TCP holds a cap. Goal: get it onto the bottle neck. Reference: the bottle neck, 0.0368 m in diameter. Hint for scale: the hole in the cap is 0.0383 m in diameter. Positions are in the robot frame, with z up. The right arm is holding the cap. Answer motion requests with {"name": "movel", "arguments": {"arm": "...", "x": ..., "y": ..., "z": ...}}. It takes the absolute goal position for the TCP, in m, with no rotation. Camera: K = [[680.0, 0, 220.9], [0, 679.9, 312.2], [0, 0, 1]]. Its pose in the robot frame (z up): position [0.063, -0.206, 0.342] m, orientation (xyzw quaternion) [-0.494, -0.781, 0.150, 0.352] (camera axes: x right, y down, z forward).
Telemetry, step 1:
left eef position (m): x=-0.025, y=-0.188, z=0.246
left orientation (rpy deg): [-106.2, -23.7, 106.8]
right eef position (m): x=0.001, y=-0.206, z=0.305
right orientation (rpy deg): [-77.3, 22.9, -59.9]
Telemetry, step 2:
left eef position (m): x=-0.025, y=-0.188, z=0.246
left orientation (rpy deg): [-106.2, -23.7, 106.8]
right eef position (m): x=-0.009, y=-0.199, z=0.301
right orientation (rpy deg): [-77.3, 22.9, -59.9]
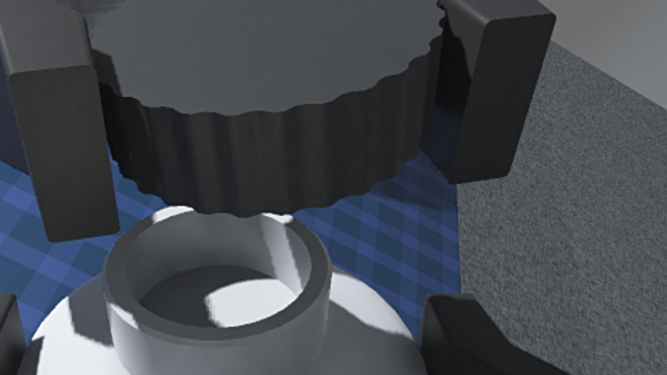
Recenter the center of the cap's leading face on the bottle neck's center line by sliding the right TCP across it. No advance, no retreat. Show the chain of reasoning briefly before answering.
Now at x=-0.009, y=-0.199, z=0.301
Move by x=0.003, y=-0.006, z=-0.003
x: -0.009 + 0.003 = -0.006
y: -0.199 - 0.006 = -0.205
z: 0.301 - 0.003 = 0.298
Answer: {"name": "movel", "arguments": {"arm": "right", "x": -0.006, "y": -0.205, "z": 0.298}}

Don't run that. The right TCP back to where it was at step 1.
{"name": "movel", "arguments": {"arm": "right", "x": 0.001, "y": -0.206, "z": 0.305}}

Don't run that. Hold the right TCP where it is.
{"name": "movel", "arguments": {"arm": "right", "x": -0.009, "y": -0.199, "z": 0.301}}
